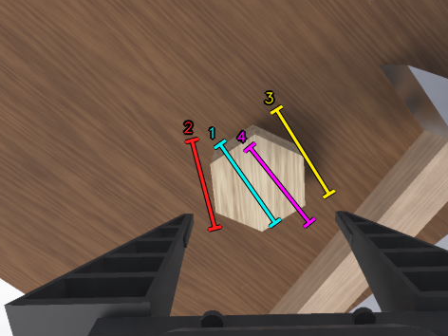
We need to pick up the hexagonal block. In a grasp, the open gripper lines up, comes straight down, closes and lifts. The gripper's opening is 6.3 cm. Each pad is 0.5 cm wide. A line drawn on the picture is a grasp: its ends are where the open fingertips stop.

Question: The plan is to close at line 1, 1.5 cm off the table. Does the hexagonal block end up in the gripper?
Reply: Yes.
